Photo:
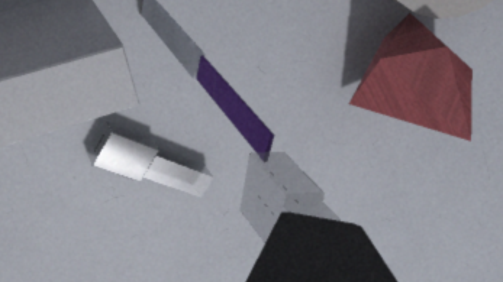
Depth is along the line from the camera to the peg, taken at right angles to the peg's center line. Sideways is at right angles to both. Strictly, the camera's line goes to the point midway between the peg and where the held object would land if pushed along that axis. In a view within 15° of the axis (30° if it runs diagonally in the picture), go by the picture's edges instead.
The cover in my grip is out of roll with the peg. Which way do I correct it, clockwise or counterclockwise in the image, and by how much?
Clockwise, by 3°.

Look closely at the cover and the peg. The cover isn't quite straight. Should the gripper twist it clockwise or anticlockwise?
clockwise

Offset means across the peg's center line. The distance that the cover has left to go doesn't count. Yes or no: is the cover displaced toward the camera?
No

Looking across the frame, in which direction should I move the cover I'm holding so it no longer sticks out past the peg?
To the right.

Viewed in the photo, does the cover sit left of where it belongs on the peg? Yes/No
Yes

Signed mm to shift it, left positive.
-6.7 mm
